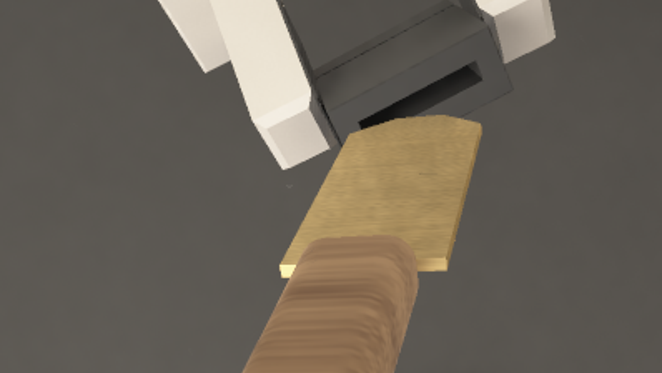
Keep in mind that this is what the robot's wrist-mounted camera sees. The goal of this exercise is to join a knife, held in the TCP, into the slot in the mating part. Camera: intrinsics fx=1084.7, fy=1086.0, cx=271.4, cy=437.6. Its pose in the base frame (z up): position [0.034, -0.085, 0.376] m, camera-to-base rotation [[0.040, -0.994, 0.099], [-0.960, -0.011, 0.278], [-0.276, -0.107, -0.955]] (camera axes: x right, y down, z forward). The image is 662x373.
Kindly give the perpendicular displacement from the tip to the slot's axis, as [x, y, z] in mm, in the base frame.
[-0.2, -2.8, -1.1]
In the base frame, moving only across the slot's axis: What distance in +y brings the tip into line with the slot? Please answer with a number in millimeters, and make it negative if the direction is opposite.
-2.8
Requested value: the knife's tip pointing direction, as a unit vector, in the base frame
[0.65, 0.00, -0.76]
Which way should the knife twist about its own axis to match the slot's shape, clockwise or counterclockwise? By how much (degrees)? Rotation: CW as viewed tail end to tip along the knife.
18.6° counterclockwise
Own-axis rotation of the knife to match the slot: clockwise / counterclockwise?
counterclockwise
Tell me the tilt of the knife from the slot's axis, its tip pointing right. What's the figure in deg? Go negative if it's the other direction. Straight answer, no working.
15.2
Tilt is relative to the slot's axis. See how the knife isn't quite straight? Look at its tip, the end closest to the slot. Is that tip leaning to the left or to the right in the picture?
Right
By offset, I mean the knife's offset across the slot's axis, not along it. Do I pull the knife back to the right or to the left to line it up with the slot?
right
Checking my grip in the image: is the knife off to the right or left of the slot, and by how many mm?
Left, 3.0 mm
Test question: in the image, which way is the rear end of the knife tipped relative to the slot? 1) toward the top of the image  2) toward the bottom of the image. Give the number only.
2
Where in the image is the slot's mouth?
[420, 101]
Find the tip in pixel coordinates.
[420, 119]
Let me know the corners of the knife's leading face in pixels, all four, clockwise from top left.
[397, 118], [443, 114], [443, 119], [397, 123]
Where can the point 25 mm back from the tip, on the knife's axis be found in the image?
[400, 169]
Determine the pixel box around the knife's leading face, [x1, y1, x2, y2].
[397, 114, 443, 123]
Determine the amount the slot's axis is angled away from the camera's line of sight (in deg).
13.5
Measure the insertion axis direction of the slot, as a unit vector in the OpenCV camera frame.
[-0.02, -0.46, 0.89]
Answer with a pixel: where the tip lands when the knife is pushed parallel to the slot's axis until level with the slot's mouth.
[405, 98]
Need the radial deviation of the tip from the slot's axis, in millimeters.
3.0
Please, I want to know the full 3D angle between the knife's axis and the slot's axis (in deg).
17.2
